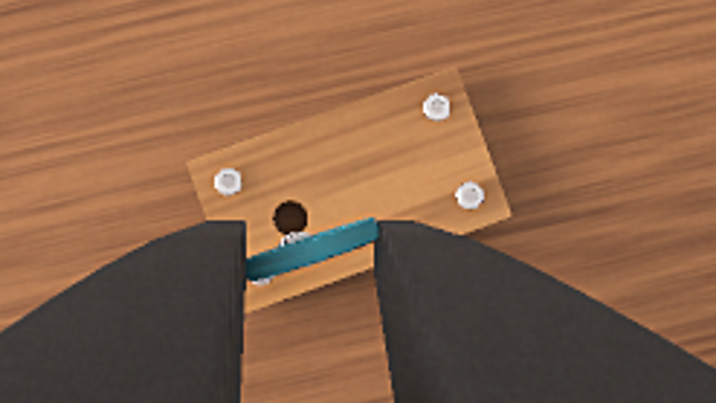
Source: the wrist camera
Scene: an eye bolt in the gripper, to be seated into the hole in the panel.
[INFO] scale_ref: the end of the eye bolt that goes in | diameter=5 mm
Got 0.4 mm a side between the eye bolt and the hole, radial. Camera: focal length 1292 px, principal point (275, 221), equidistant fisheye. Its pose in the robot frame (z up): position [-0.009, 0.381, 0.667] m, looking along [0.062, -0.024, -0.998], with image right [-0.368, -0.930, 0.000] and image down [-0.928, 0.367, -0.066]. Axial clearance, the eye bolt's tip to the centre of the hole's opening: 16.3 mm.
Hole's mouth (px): (290, 218)
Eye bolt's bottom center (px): (294, 249)
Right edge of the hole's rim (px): (308, 218)
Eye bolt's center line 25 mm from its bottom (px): (320, 249)
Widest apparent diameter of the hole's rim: 35 px
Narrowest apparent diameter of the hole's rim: 35 px
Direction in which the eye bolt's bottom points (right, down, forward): [-0.12, 0.02, 0.99]
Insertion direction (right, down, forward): [0.00, 0.07, 1.00]
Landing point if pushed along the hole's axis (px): (292, 254)
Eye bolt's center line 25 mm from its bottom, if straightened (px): (297, 241)
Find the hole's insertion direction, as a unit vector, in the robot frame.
[0.00, 0.00, -1.00]
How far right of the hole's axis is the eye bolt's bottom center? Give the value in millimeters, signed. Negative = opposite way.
+0.3
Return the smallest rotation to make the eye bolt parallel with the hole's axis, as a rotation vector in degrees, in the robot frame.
[-6, 5, 0]
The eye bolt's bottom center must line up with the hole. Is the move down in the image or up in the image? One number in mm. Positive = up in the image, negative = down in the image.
+5.9
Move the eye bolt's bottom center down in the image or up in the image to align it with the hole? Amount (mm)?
Up, 5.9 mm
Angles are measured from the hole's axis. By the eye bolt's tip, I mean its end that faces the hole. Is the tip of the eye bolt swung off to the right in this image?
No.
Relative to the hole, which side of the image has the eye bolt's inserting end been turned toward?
Left
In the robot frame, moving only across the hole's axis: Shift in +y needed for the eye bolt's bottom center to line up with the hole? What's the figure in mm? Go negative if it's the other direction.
-1.8
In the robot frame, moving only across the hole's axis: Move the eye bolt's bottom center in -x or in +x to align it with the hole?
+x
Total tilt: 7°
